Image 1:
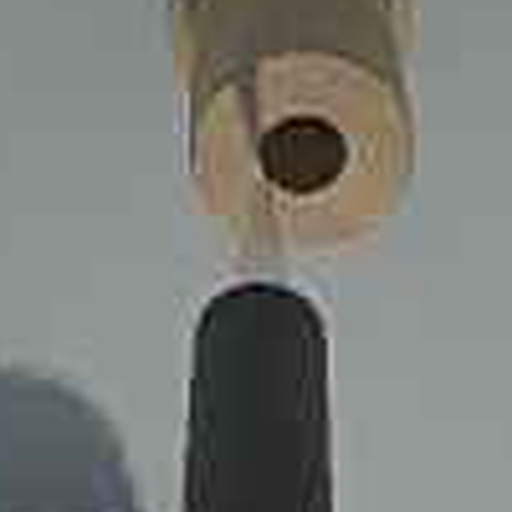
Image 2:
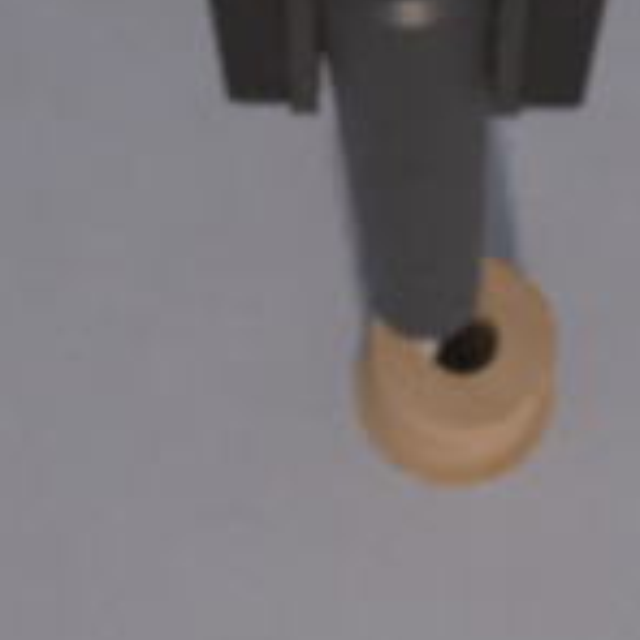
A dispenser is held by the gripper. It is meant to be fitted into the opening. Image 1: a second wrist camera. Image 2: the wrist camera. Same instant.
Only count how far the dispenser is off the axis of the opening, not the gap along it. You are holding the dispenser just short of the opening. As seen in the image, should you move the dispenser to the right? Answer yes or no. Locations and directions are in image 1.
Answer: Yes

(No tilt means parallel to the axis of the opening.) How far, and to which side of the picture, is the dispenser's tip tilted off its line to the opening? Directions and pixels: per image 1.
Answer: 2° to the right

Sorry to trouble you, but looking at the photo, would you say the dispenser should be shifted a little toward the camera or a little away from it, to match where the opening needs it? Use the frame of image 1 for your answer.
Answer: toward

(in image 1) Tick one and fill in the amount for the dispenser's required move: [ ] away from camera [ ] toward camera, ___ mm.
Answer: Toward camera, 2 mm

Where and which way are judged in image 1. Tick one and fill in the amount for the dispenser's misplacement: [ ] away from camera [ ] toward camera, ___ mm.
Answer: Away from camera, 2 mm
